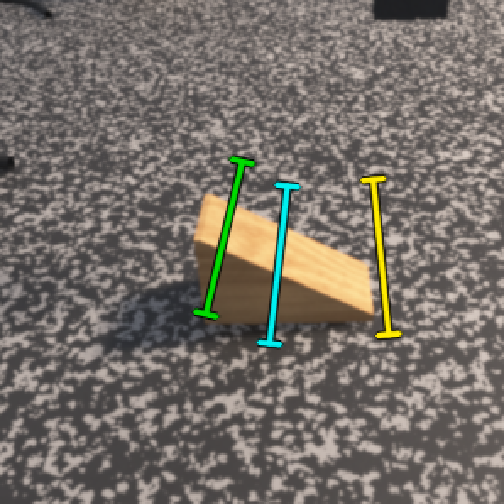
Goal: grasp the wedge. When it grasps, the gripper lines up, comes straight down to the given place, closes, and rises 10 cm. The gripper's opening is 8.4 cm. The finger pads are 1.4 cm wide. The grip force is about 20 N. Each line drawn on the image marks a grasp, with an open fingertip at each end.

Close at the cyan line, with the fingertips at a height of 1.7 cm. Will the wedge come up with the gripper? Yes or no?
Yes
